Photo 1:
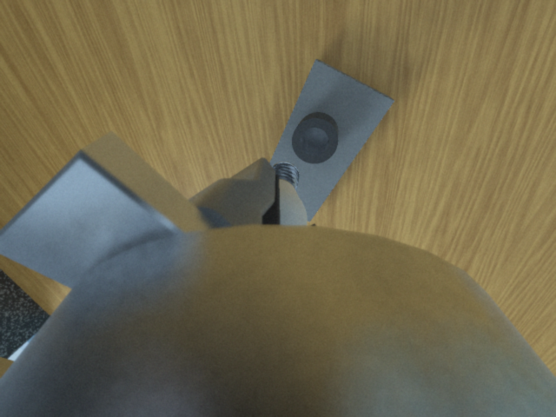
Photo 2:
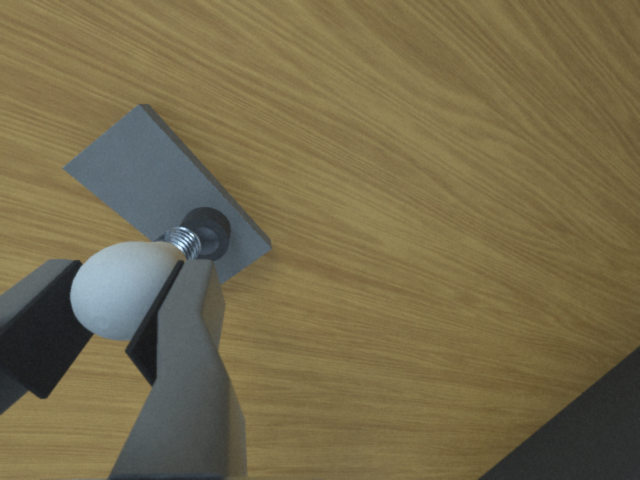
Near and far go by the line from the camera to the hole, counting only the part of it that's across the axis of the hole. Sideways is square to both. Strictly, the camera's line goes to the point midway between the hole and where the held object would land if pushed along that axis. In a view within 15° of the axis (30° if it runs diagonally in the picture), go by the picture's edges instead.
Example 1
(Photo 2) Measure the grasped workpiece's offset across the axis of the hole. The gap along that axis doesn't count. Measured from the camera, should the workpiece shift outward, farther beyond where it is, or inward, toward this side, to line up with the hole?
Outward

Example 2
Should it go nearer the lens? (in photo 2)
No

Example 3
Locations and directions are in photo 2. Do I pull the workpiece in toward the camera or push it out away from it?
Push it out away from the camera, 10.7 mm.

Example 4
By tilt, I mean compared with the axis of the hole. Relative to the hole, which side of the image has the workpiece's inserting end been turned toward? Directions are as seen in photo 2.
Right

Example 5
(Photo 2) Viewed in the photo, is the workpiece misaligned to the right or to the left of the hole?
Left

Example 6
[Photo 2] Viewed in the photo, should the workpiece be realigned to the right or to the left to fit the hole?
Right
